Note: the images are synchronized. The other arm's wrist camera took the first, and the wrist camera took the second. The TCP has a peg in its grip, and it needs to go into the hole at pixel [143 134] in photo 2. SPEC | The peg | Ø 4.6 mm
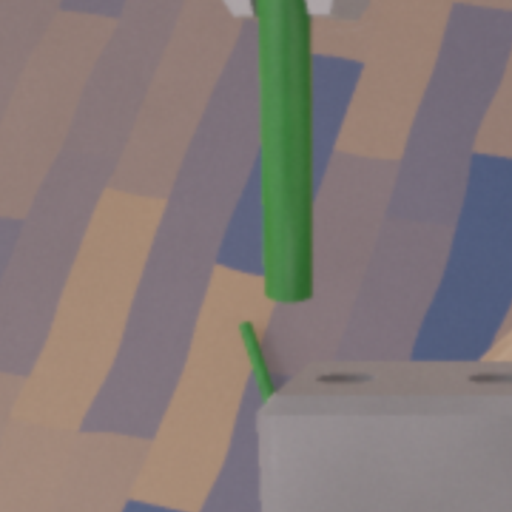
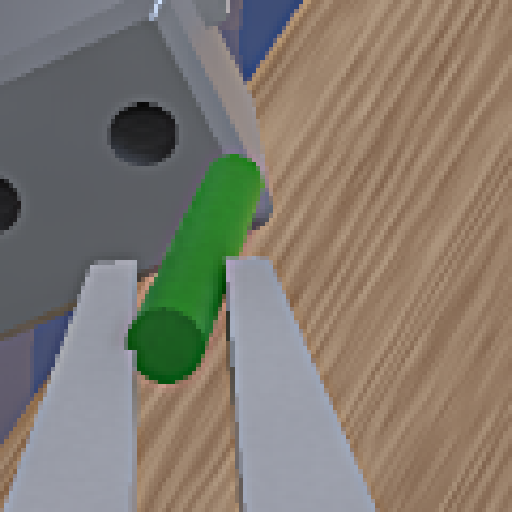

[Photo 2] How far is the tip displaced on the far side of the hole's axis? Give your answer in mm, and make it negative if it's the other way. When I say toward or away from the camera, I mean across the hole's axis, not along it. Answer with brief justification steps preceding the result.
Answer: Photo 2: tip at (233, 183), hole at (143, 134)
Photo 1: tip at (289, 294), hole at (346, 378)
Let g be the gap along the axis, d the offset away from photo 2's camera, and s the offset to the right in photo 2
s ≈ 6.7 mm
In photo 2 it looks 4.0 mm out along the axis: 0.41 g + 0.91 d - 0.05 s = 4.0
In photo 1 it looks 8.1 mm out along the axis: 0.99 g + 0.14 d + 0.08 s = 8.1
Solving: g = 7.4 mm, d = 1.4 mm
Final answer: 1.4
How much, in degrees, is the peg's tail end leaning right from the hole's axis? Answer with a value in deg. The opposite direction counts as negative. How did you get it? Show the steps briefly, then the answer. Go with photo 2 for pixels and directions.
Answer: Tip at (233, 183)
30 mm back along its center line: (182, 303)
If it were straight, that would be at (262, 390)
The difference has a component of 72.1 px left
At about 16.21 px/mm, that's 72.1 / 16.21 = 4.4 mm
Its tail end leans asin(4.4 / 30) = 8° that way, so its tip points right
Final answer: -8
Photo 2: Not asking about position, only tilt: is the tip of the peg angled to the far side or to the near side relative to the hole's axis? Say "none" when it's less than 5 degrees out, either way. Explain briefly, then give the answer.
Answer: Tip at (233, 183)
30 mm back along its center line: (182, 303)
If it were straight, that would be at (262, 390)
The difference has a component of 86.0 px to the near side
At about 14.07 px/mm, that's 86.0 / 14.07 = 6.1 mm
Its tail end leans asin(6.1 / 30) = 12° that way, so its tip points to the far side
Final answer: far side
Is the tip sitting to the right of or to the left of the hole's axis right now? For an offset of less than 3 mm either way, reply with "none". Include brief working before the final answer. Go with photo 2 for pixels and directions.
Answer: Tip at (233, 183), hole at (143, 134)
Gap along the axis ≈ 7.5 mm
Pushed straight in, it lands at (228, 143)
Its miss has a component of 83.9 px right
Scale that way ≈ 12.55 px/mm
Offset = 83.9 / 12.55 = 6.7 mm
Final answer: right
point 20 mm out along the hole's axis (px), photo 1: (340, 159)
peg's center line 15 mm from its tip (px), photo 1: (286, 136)
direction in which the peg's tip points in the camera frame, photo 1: [-0.07, 0.91, 0.42]
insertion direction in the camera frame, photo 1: [0.00, 0.98, 0.19]
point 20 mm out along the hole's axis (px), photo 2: (148, 251)
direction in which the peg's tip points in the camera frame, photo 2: [0.11, -0.21, 0.97]
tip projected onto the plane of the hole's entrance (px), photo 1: (291, 372)
